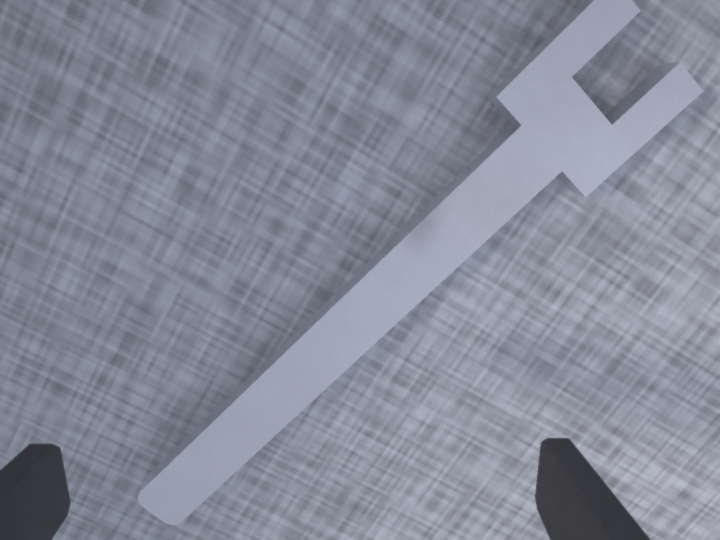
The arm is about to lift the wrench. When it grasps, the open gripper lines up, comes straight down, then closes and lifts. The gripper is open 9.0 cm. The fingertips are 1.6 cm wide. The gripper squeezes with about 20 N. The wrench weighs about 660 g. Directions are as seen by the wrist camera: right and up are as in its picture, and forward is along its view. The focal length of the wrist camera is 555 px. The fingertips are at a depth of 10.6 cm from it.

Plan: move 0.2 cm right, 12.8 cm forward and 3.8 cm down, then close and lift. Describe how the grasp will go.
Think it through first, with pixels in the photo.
Open fingertips: (232, 453) and (446, 451)
Their height above the table: 0.6 cm
Way in: a finger hits the wrench at (230, 475).
Answer: A finger hits the wrench on the way in.
